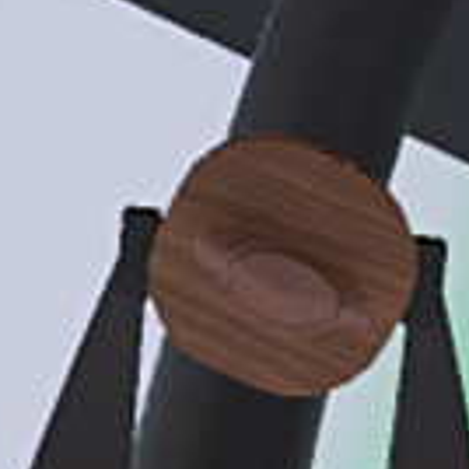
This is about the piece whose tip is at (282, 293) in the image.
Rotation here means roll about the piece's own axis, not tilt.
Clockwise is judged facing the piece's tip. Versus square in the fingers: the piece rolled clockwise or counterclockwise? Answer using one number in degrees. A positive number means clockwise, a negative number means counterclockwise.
19

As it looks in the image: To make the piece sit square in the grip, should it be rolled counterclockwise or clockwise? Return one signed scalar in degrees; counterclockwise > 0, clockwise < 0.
19
